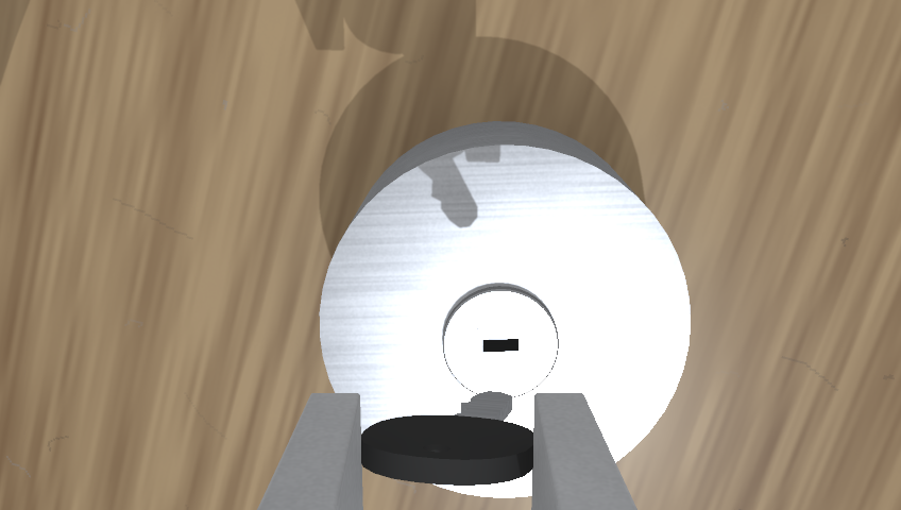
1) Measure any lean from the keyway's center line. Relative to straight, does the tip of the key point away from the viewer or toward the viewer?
away
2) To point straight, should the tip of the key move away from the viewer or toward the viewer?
toward
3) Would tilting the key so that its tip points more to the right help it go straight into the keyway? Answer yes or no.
no
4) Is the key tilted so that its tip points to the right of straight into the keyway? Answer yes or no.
yes
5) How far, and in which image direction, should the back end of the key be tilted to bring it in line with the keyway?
11° to the right
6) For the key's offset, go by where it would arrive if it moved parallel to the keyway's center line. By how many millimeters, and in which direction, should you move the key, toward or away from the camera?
6.6 mm away from the camera
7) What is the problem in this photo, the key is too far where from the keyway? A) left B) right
A
